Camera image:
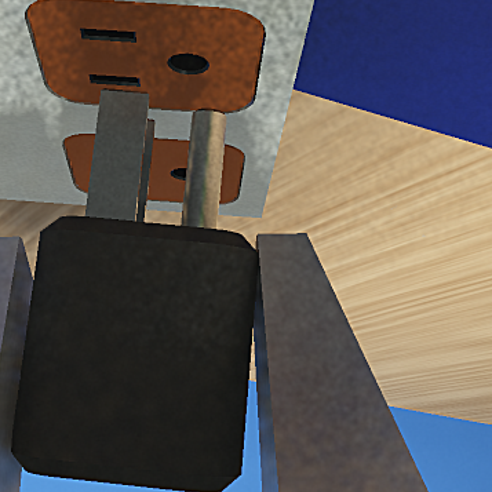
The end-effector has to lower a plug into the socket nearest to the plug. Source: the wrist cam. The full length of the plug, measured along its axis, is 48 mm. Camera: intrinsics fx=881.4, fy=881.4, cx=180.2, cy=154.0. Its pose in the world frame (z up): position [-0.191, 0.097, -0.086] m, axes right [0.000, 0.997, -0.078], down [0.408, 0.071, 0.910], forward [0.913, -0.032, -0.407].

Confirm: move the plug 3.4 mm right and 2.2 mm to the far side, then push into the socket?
Not yet. That move goes the wrong way. Swing the plug's back end 10° to the near side, pivoting on its tip. Move the plug 3.4 mm left and 2.2 mm to the far side. Then guide it straight in.
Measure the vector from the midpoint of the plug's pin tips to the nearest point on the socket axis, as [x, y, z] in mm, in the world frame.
[2.0, -3.6, 0.0]
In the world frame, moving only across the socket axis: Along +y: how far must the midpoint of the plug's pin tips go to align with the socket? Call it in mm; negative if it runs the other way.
-3.6
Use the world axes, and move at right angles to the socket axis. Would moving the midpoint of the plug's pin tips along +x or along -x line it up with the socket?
+x
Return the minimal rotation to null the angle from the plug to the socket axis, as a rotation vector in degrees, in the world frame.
[-1, -10, 0]
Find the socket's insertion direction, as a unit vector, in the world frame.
[0.00, 0.00, -1.00]
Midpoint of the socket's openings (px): (147, 61)
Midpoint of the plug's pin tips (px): (167, 108)
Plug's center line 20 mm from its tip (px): (151, 253)
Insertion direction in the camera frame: [0.08, -0.91, 0.41]
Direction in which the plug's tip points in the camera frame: [0.10, -0.97, 0.24]
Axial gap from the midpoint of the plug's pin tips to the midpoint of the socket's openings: 8.3 mm
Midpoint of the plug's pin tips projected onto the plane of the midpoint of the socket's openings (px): (172, 56)
